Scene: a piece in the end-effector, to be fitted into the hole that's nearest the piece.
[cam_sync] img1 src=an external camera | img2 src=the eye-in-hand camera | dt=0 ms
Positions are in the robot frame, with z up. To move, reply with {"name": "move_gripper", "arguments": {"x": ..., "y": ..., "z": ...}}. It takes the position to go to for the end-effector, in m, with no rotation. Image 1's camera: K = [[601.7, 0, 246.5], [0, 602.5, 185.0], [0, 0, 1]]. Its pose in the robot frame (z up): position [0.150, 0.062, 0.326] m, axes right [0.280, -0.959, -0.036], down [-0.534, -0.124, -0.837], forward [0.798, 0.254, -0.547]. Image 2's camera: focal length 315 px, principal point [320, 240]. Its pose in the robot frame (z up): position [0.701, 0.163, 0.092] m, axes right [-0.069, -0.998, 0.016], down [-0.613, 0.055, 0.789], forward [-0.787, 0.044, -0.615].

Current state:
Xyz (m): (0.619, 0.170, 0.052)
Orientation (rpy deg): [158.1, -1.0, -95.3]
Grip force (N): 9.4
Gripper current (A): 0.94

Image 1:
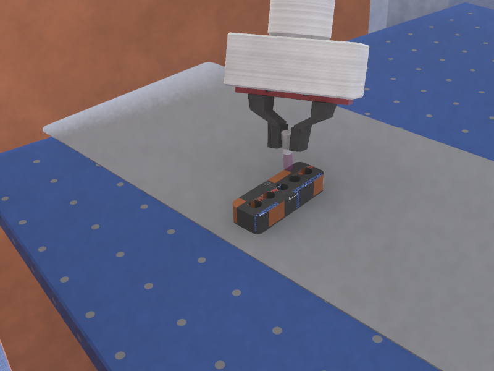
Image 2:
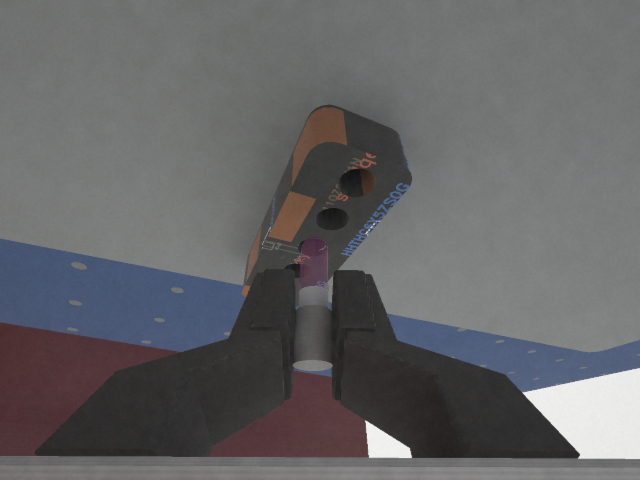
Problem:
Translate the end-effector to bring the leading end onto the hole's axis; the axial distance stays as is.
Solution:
{"name": "move_gripper", "arguments": {"x": 0.619, "y": 0.164, "z": 0.052}}
